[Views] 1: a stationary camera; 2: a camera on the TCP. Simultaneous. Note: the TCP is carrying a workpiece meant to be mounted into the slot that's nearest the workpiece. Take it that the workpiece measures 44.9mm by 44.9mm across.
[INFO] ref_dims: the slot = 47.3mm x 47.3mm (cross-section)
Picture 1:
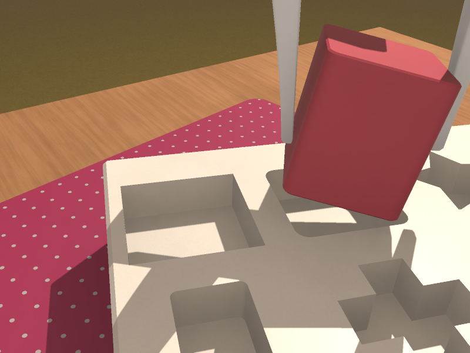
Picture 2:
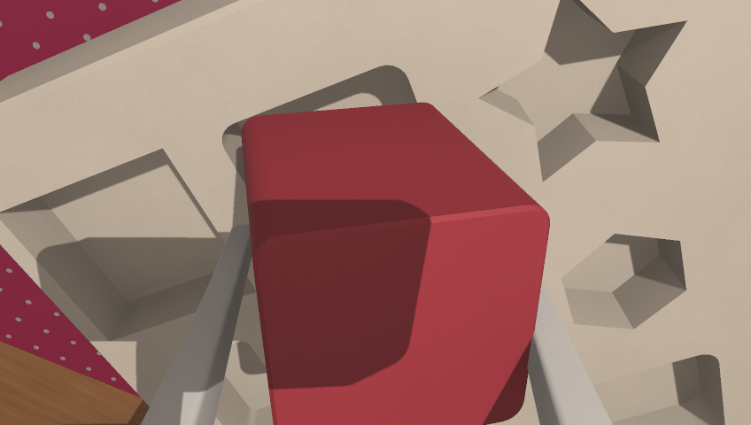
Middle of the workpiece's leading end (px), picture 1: (336, 179)
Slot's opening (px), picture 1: (333, 195)
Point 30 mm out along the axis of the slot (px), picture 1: (343, 131)
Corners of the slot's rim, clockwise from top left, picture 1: (262, 171), (359, 160), (413, 222), (299, 239)
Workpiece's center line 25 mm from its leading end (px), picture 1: (358, 124)
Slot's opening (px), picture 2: (344, 178)
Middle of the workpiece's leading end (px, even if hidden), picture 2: (345, 198)
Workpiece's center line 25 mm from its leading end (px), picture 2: (368, 251)
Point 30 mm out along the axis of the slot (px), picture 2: (343, 248)
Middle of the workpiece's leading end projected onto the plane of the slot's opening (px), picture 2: (345, 181)
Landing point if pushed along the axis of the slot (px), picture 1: (333, 196)

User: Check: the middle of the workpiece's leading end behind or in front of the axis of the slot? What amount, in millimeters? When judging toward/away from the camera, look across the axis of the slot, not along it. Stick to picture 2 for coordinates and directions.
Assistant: Behind, 0.8 mm

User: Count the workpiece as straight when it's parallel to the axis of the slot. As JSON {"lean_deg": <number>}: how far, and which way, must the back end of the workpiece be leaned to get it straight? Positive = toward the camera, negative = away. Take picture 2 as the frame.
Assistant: {"lean_deg": -5}

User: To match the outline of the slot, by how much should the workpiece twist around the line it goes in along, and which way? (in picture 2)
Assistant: Anticlockwise, 21°.

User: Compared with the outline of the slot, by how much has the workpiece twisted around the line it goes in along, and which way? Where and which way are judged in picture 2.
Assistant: Clockwise, 21°.

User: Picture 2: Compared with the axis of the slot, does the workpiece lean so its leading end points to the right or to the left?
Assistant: Left

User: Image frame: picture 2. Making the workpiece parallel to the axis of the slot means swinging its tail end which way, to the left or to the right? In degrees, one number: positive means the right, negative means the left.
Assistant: -11

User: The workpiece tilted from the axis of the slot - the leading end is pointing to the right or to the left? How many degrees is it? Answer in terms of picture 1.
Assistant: Left, 10 degrees

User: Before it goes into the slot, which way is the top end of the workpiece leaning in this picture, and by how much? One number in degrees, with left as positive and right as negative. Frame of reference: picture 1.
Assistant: -10°

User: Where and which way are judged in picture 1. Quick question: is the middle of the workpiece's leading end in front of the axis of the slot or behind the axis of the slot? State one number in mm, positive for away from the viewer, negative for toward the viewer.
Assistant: -0.8
